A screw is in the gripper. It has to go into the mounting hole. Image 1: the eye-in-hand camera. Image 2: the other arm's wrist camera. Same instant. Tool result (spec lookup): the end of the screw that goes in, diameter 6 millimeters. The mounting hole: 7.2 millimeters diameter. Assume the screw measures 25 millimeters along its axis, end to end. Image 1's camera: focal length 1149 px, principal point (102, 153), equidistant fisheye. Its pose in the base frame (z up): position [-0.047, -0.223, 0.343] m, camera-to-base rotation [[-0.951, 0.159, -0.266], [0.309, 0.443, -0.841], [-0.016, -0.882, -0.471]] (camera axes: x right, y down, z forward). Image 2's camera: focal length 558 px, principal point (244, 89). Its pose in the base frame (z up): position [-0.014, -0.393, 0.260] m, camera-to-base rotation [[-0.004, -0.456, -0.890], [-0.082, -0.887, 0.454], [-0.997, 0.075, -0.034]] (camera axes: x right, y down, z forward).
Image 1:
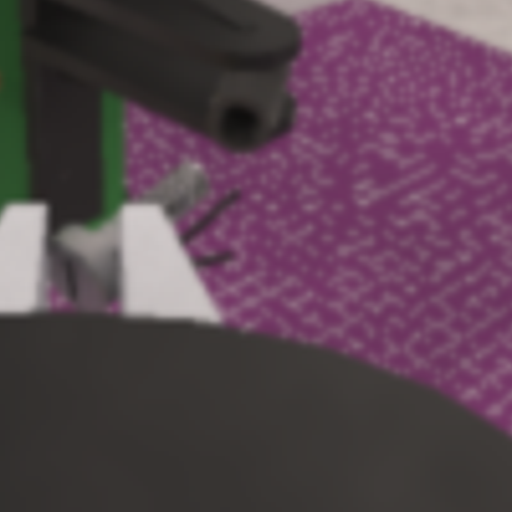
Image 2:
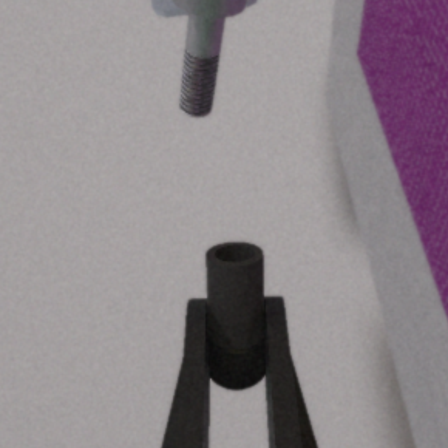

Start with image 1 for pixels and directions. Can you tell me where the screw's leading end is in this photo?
(195, 179)
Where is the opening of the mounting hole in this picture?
(238, 125)
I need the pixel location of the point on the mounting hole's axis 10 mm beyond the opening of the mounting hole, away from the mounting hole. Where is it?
(226, 156)
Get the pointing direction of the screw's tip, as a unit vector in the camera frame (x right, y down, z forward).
[0.68, -0.51, 0.53]
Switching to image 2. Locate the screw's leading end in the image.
(195, 108)
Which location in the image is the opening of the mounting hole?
(234, 253)
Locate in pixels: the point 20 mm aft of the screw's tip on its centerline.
(208, 4)
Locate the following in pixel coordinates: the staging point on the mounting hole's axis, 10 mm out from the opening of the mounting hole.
(233, 200)
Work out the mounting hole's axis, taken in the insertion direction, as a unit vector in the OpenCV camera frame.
[0.02, 0.99, 0.14]
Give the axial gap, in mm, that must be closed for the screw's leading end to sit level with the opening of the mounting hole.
27.1 mm
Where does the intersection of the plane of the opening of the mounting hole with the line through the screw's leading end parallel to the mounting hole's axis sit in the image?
(200, 257)
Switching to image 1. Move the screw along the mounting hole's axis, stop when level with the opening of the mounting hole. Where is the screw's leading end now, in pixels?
(233, 90)
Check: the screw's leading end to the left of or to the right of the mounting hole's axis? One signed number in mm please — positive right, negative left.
-2.9
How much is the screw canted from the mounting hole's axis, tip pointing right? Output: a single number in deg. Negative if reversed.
22
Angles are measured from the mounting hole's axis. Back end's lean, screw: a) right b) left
b
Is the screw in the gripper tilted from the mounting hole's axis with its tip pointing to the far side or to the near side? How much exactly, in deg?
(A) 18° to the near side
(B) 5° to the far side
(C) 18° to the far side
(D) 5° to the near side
A
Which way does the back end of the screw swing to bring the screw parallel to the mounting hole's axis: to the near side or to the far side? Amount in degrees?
Near side, 18°
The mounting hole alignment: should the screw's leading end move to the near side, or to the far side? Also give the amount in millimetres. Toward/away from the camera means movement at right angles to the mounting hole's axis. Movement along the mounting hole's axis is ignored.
Far side, 5.6 mm
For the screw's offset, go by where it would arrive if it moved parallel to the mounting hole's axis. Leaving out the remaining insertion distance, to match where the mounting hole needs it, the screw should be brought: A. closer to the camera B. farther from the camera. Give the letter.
B
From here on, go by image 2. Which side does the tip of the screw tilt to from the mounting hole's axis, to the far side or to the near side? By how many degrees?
Far side, 27°
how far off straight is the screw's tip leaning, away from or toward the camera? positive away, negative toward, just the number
+27°
